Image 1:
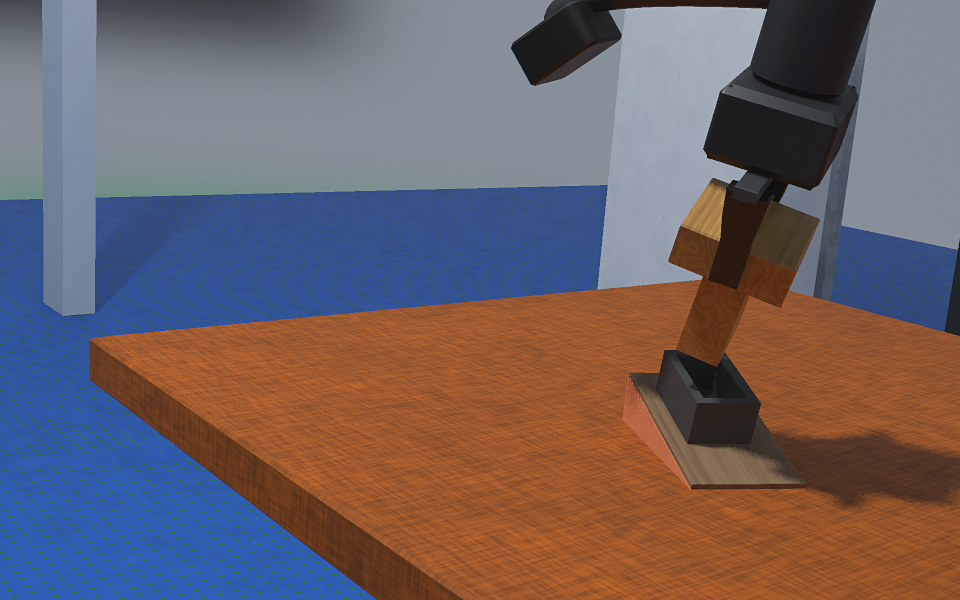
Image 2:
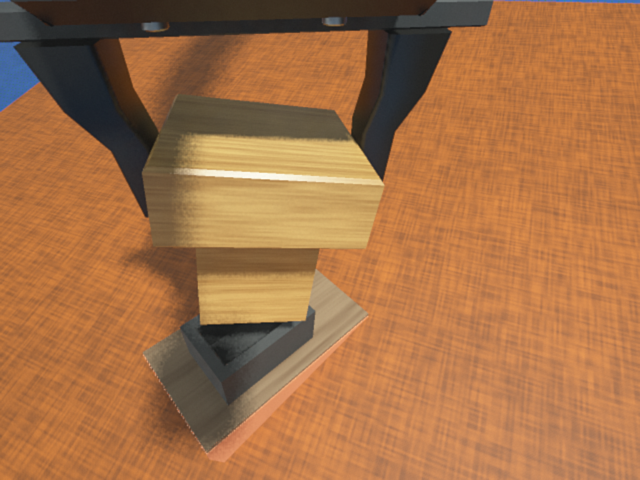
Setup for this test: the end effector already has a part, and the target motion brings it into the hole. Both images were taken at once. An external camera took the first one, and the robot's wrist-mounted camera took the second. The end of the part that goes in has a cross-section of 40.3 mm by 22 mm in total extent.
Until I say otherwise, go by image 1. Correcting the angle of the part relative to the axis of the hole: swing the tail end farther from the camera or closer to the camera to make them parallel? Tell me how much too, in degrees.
7.7 deg farther
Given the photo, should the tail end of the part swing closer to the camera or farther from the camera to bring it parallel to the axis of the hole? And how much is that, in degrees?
7.7 deg farther
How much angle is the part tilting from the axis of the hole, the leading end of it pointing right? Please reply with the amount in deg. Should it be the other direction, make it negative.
-6.4
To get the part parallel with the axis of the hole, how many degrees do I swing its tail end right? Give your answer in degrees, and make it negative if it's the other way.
-6.4
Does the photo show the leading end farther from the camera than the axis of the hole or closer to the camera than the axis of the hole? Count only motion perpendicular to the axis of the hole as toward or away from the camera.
closer
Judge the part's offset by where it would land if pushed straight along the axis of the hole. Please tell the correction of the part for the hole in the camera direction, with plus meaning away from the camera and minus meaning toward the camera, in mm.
+2 mm
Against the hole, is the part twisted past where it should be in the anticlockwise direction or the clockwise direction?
clockwise
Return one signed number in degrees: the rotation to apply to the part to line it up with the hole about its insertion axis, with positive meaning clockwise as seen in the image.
-33.8
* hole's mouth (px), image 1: (711, 375)
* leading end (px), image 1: (707, 338)
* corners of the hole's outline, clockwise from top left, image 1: (677, 355), (718, 356), (746, 397), (704, 397)
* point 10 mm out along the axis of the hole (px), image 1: (715, 359)
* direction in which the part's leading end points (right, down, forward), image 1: [-0.19, 0.79, 0.58]
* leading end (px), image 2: (253, 301)
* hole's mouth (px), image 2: (249, 318)
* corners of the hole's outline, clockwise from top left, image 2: (196, 327), (269, 281), (299, 310), (225, 364)
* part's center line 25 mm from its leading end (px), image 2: (256, 255)
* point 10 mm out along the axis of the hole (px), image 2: (247, 306)
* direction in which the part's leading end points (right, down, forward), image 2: [-0.15, 0.79, 0.59]
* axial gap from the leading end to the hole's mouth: 22 mm
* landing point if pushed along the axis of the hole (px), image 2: (256, 329)
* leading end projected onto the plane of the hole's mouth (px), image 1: (698, 374)
